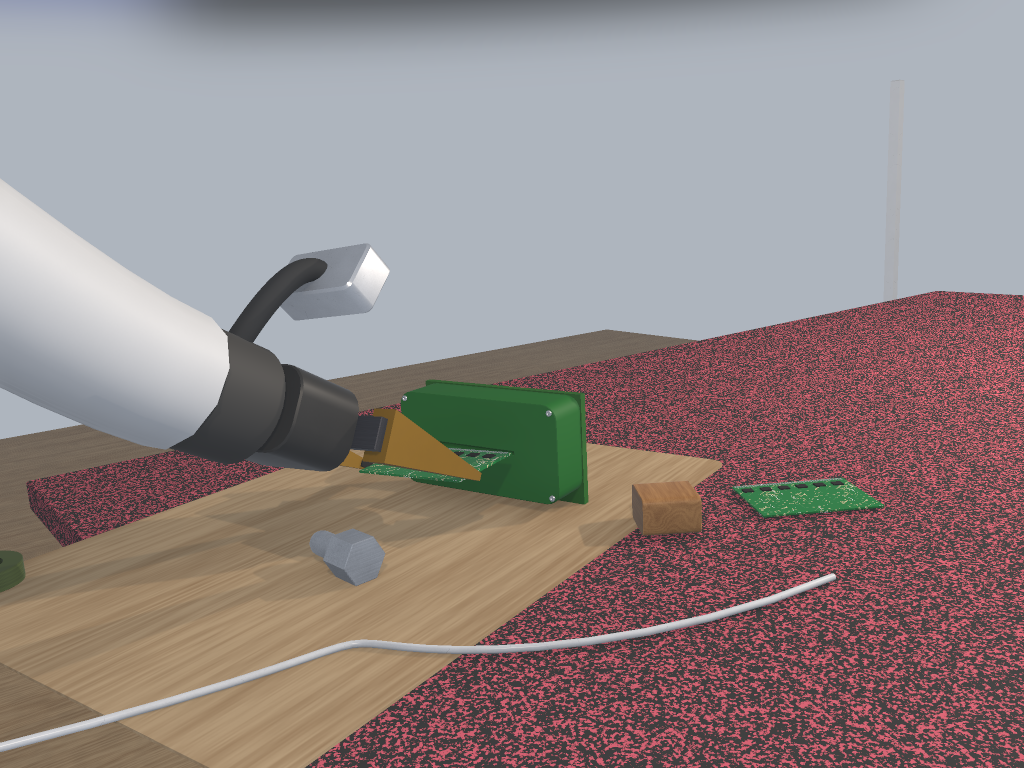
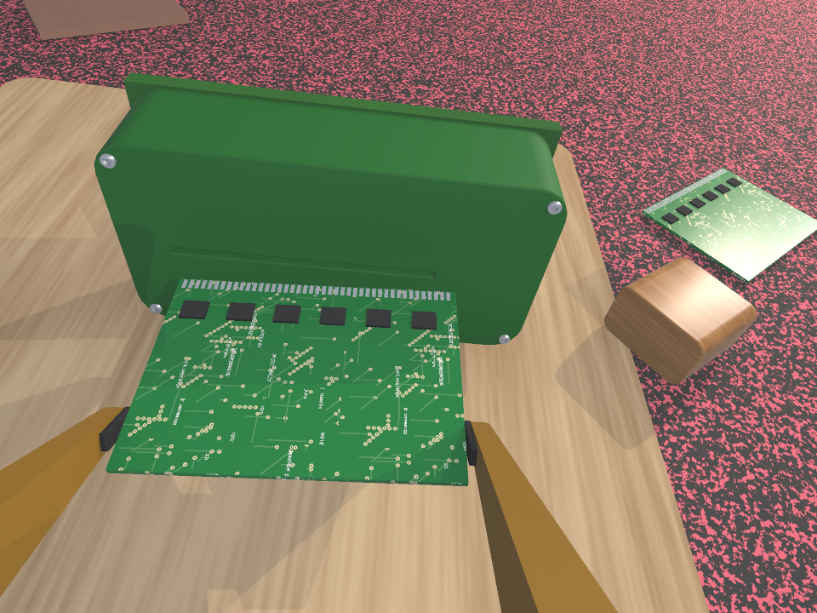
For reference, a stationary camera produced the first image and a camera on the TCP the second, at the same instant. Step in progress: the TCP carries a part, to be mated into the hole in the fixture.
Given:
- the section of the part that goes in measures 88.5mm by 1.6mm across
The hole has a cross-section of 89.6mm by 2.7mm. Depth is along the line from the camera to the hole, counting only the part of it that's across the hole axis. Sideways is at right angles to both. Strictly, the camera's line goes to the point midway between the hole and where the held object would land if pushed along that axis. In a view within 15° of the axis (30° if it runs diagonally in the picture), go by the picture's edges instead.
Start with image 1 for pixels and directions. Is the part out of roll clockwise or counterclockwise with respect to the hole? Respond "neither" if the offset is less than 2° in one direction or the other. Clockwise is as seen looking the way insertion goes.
counterclockwise
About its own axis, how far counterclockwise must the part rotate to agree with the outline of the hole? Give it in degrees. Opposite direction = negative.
-3
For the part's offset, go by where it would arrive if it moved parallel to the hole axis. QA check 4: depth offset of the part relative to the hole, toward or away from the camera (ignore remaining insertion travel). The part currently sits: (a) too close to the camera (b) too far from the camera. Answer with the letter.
a
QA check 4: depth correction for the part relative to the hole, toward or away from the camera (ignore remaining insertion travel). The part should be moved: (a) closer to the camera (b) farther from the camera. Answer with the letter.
b
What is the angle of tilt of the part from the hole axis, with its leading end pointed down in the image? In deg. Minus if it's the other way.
-2
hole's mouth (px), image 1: [464, 446]
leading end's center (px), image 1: [461, 449]
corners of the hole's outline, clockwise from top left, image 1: [419, 438], [512, 451], [512, 455], [419, 442]
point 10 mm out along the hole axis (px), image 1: [456, 450]
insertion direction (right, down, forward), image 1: [0.55, -0.19, 0.81]
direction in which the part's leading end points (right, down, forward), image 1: [0.54, -0.22, 0.81]
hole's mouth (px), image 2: [304, 263]
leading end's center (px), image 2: [319, 286]
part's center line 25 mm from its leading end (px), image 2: [309, 348]
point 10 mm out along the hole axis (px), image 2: [299, 283]
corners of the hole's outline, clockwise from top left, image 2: [172, 247], [431, 272], [430, 277], [174, 253]
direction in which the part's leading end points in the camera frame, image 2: [0.01, -0.75, 0.66]
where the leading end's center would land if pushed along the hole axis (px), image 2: [323, 261]
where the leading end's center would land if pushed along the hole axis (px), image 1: [471, 445]
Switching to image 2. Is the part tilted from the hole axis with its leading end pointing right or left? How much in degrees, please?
1° left
